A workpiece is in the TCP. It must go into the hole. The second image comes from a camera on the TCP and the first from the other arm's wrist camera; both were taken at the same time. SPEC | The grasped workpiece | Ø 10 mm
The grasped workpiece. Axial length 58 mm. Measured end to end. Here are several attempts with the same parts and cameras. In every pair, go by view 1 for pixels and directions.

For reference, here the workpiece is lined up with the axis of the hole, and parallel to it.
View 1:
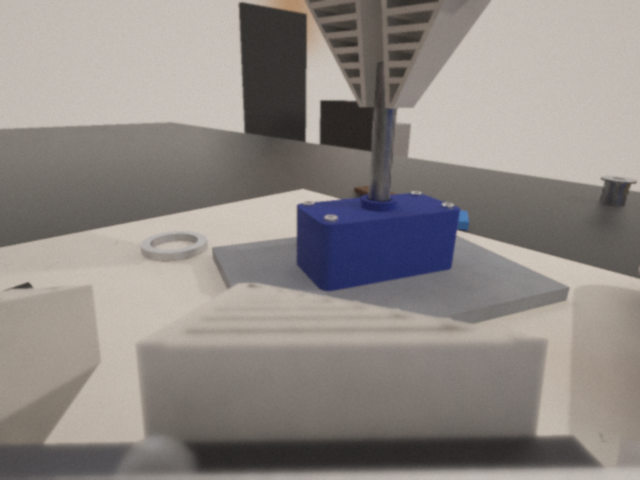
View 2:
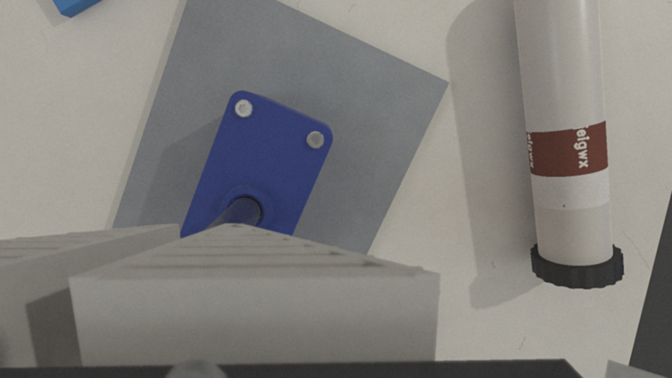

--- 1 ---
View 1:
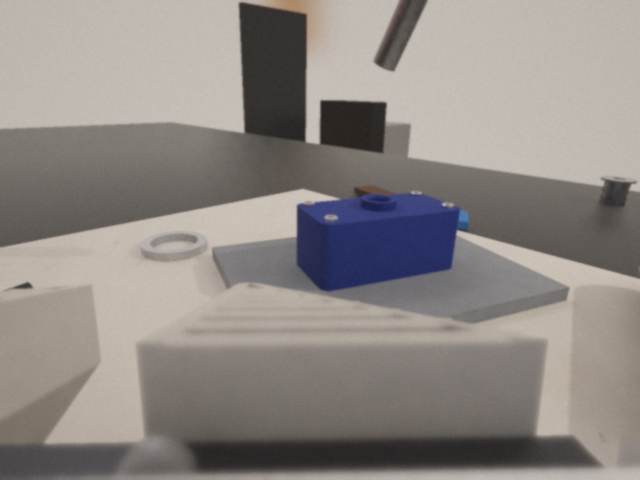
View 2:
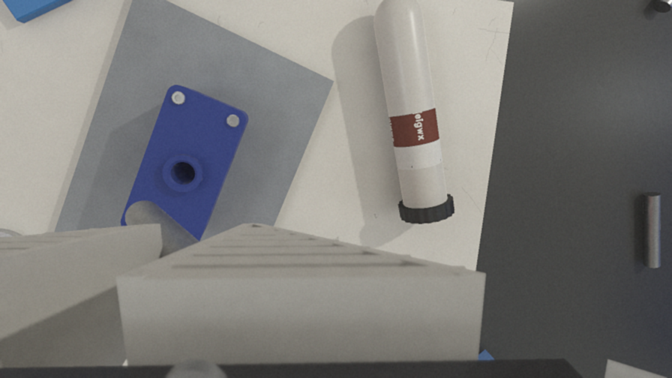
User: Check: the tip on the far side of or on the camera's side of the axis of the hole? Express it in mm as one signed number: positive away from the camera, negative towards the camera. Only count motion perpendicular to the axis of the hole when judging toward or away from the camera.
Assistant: -2.9
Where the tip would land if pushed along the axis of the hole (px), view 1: (374, 199)
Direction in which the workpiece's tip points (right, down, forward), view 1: [-0.34, 0.70, 0.63]
